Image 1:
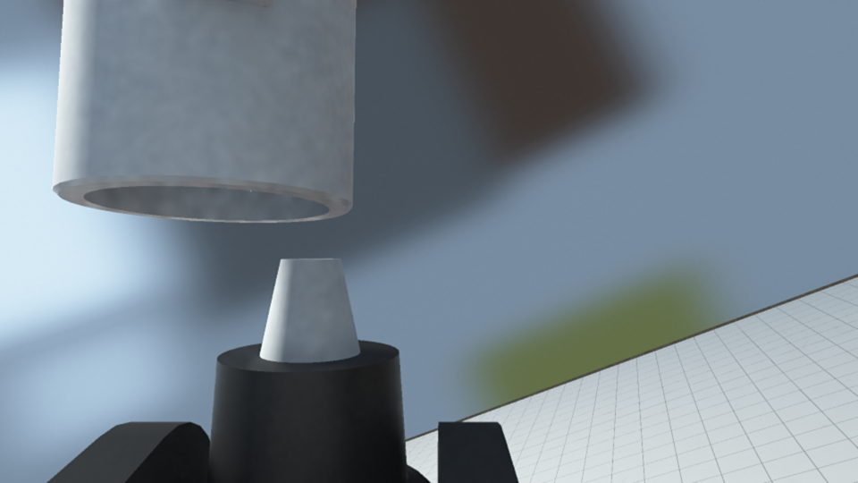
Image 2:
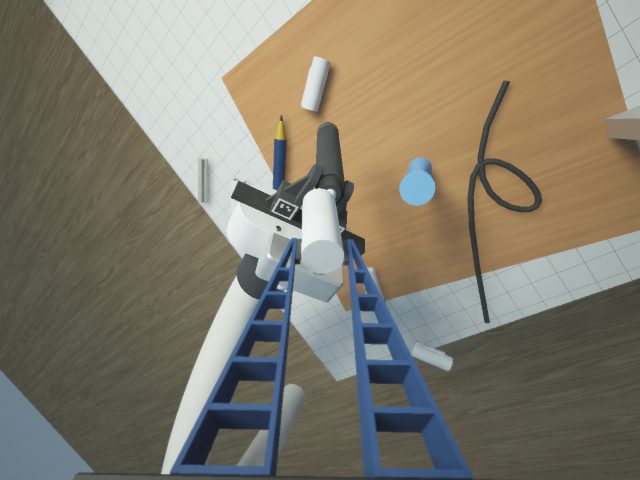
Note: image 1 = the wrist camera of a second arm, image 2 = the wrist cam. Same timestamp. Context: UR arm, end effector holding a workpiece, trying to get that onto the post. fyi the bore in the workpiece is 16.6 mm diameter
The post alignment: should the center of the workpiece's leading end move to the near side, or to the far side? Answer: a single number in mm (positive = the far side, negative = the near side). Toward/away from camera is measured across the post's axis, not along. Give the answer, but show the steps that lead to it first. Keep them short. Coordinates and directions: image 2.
Image 2: leading end at [319, 203], post at [330, 200]
Image 1: leading end at [215, 206], post at [311, 259]
Let g be the gap along the axis, d the offset away from image 2's camera, and s the offset to the right in image 2
s ≈ -7.1 mm
In image 2 it looks 1.5 mm out along the axis: 0.51 g + 0.86 d + 0.03 s = 1.5
In image 1 it looks 3.9 mm out along the axis: 1.0 g - 0.02 d + 0.01 s = 3.9
Solving: g = 4.0 mm, d = -0.4 mm
Answer: 0.4

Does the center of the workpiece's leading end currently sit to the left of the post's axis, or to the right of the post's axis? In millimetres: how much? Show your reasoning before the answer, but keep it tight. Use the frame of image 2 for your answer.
Leading end at [319, 203], post at [330, 200]
Gap along the axis ≈ 3.9 mm
Pushed straight on, it lands at [319, 200]
Its miss has a component of 11.4 px left
Scale that way ≈ 1.6 px/mm
Offset = 11.4 / 1.6 = 7.1 mm
Answer: left, 7.1 mm

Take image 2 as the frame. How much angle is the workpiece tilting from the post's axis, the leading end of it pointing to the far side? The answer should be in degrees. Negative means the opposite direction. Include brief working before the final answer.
Leading end at [319, 203]
50 mm back along its center line: [322, 252]
If it were straight, that would be at [318, 257]
The difference has a component of 5.0 px to the near side
At about 1.57 px/mm, that's 5.0 / 1.57 = 3.2 mm
Its tail end leans asin(3.2 / 50) = 4° that way, so its leading end points to the far side
Answer: 4

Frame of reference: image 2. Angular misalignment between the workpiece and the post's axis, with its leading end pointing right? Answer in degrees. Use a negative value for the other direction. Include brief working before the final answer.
Leading end at [319, 203]
50 mm back along its center line: [322, 252]
If it were straight, that would be at [318, 257]
The difference has a component of 4.3 px right
At about 2.09 px/mm, that's 4.3 / 2.09 = 2.1 mm
Its tail end leans asin(2.1 / 50) = 2° that way, so its leading end points left
Answer: -2

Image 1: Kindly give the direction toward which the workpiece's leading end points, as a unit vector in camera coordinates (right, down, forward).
[0.00, 1.00, -0.09]

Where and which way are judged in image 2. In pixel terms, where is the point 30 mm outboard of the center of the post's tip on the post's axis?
[331, 228]

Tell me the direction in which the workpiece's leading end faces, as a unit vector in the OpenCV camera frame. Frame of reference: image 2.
[-0.03, -0.57, 0.82]

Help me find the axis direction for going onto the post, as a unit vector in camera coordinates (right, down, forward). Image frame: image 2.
[0.01, -0.62, 0.78]

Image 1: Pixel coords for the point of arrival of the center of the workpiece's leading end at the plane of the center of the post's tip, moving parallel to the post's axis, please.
[215, 260]

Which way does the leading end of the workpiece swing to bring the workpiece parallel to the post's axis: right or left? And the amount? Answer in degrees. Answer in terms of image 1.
right, 1 deg

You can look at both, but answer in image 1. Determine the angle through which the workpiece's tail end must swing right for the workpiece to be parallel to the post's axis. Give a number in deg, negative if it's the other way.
-1
